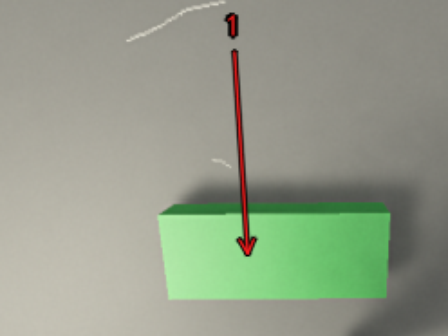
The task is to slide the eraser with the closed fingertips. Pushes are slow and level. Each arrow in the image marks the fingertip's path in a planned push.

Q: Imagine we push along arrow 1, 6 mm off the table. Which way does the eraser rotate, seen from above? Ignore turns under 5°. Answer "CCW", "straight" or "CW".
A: CCW
